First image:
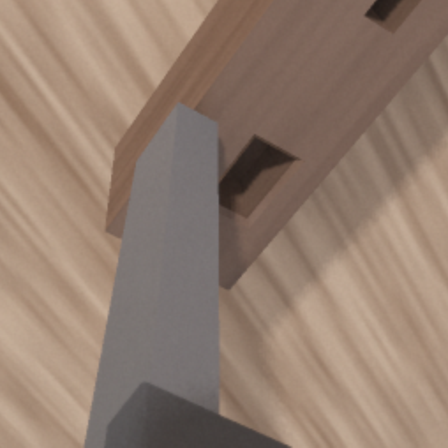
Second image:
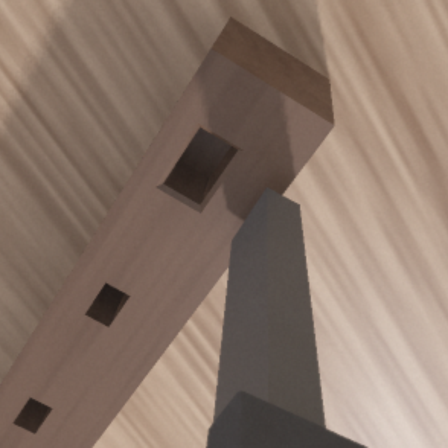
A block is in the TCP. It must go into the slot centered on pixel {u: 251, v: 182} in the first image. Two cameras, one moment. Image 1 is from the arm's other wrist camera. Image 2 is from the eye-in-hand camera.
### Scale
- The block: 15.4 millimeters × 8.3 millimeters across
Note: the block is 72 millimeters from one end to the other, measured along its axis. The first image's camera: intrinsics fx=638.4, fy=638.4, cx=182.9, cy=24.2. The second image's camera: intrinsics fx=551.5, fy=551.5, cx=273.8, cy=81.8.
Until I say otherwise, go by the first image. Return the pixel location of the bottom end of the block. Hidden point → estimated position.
(176, 139)
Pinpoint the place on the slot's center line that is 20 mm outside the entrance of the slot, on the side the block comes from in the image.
(266, 255)
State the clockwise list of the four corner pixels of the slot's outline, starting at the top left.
(255, 140), (296, 162), (247, 222), (207, 202)
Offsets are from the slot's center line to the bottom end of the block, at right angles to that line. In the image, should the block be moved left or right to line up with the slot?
Right
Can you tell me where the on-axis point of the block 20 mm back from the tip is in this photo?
(169, 212)
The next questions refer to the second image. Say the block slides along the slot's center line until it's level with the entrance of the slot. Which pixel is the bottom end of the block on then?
(265, 216)
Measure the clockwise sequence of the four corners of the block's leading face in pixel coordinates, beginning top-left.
(268, 190), (293, 203), (262, 249), (237, 236)
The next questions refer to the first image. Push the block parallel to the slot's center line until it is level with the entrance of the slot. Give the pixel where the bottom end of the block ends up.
(176, 134)
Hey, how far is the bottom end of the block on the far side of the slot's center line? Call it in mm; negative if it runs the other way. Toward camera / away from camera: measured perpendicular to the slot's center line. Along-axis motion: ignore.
-13.0
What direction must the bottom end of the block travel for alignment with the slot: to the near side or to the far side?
far side
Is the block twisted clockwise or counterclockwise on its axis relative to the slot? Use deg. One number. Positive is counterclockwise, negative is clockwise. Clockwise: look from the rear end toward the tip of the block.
2
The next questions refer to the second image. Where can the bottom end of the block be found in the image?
(265, 220)
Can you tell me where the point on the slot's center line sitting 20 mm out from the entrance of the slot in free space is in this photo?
(178, 220)
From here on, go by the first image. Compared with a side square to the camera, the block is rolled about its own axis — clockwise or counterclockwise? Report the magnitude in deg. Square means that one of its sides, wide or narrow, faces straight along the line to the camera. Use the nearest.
26° clockwise
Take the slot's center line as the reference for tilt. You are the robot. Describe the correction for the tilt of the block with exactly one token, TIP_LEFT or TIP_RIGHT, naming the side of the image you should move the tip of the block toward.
TIP_LEFT
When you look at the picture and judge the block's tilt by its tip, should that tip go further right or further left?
The tip should go further left.
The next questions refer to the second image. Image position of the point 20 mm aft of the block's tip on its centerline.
(265, 278)
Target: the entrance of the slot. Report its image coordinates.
(199, 169)
